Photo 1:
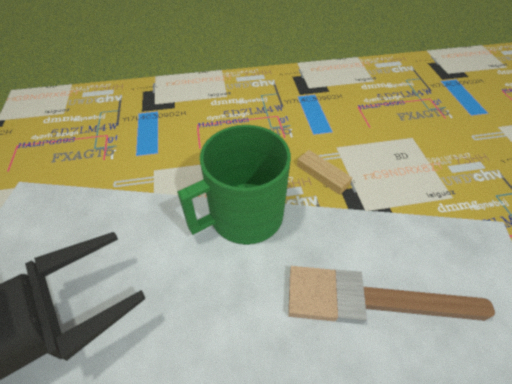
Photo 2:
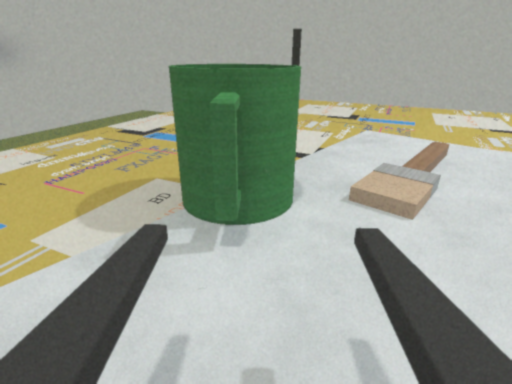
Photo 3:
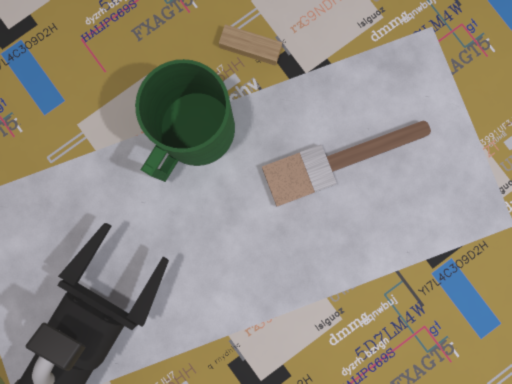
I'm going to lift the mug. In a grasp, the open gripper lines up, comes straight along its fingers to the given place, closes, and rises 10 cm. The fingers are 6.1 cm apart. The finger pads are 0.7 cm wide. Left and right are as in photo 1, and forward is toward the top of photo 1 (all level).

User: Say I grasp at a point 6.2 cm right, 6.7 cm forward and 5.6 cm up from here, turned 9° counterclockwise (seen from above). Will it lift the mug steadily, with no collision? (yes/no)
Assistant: no
